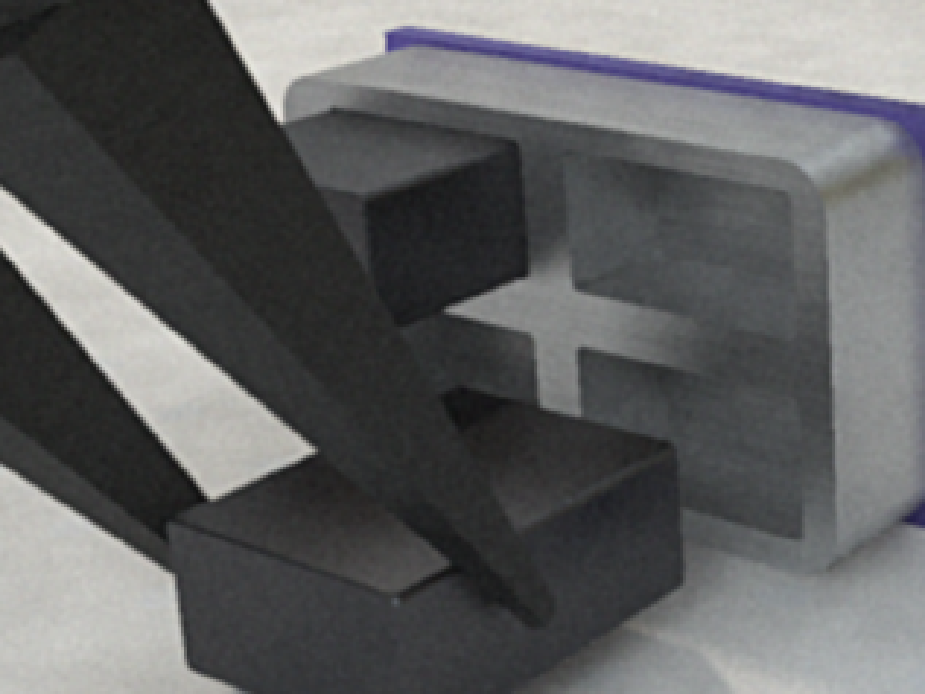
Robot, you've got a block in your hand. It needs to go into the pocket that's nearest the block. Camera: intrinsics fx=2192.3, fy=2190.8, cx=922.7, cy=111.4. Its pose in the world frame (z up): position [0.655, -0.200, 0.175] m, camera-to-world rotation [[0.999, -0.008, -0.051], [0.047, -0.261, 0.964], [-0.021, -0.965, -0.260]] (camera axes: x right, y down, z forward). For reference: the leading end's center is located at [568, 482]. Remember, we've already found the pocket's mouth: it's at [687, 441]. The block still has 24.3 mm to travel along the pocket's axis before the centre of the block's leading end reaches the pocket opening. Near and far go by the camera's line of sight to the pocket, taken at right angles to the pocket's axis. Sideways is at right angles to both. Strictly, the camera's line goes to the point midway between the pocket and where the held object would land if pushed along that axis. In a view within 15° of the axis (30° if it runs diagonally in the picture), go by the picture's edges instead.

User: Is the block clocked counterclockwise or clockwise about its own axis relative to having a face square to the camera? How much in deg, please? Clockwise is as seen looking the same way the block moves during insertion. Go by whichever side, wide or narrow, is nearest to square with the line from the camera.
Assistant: Clockwise, 33 deg
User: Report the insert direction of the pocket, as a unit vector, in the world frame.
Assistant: [0.52, 0.86, 0.00]
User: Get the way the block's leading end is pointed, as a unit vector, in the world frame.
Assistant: [0.51, 0.86, 0.01]
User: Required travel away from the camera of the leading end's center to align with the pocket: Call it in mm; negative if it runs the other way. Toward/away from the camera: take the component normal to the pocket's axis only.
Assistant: -4.4
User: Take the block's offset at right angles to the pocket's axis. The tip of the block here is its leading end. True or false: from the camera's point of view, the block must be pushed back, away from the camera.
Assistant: False
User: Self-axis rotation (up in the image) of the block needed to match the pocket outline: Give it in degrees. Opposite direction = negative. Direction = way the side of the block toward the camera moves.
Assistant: 0
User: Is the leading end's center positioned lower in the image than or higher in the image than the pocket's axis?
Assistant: Higher
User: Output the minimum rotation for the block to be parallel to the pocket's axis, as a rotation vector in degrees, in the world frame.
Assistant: [0, 0, 0]
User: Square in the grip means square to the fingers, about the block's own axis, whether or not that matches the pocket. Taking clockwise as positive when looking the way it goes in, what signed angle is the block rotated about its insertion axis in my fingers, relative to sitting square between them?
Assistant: 20°
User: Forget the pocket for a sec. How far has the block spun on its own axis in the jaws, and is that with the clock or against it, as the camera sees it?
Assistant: 20 degrees with the clock
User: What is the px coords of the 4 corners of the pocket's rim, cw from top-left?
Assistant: [575, 344], [799, 399], [805, 544], [584, 479]
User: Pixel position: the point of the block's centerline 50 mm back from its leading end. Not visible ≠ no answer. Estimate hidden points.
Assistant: [339, 606]
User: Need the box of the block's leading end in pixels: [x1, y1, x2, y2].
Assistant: [458, 386, 684, 584]
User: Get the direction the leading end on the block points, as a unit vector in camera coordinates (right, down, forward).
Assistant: [0.55, -0.23, 0.80]
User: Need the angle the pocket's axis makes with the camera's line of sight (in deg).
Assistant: 46 deg
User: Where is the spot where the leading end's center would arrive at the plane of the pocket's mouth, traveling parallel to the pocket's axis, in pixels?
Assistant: [663, 432]
